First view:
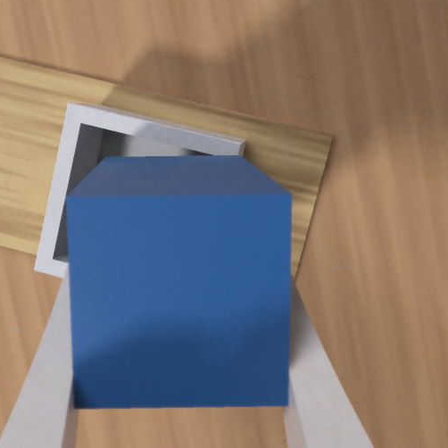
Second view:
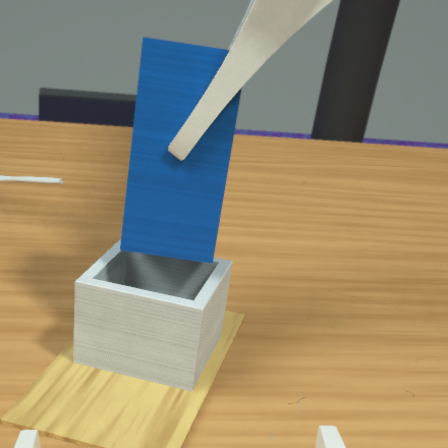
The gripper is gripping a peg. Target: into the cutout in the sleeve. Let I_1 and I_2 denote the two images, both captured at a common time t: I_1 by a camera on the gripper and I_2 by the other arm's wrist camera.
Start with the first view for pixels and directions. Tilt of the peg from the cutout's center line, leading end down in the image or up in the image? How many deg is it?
up, 2°
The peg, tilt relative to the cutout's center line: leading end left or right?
left
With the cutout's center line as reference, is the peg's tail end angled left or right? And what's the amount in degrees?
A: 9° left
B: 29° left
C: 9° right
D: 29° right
C
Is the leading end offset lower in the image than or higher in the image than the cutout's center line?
lower
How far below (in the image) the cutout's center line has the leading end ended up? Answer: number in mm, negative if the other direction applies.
2.6
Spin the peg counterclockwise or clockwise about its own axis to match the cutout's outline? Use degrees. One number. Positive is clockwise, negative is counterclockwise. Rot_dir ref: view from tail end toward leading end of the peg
14
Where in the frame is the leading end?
(173, 222)
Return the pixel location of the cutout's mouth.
(133, 209)
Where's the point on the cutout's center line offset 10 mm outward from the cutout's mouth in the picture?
(126, 214)
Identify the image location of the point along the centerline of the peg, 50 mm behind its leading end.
(177, 266)
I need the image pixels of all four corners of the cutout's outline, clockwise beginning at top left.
(80, 122), (220, 156), (186, 295), (52, 259)
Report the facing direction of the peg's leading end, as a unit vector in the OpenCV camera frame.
[-0.01, -0.16, 0.99]
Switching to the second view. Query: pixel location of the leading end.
(168, 246)
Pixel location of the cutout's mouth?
(158, 270)
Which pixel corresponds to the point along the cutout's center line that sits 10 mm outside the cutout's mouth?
(160, 247)
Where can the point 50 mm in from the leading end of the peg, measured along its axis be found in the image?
(185, 120)
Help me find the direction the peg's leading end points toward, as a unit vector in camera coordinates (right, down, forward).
[-0.14, 0.90, 0.42]
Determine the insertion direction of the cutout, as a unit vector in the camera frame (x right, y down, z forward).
[-0.09, 0.83, 0.55]
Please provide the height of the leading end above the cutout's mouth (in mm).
5.6 mm
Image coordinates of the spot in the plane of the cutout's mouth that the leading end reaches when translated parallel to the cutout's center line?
(166, 259)
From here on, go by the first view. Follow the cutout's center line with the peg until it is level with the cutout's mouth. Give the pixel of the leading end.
(176, 219)
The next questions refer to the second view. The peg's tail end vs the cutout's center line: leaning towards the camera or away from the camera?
away
